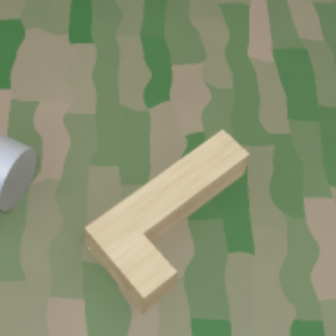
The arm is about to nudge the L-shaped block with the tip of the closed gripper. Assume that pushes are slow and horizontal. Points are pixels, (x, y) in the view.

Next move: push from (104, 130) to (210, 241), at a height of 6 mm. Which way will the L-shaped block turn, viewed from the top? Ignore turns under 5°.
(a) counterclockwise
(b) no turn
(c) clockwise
c
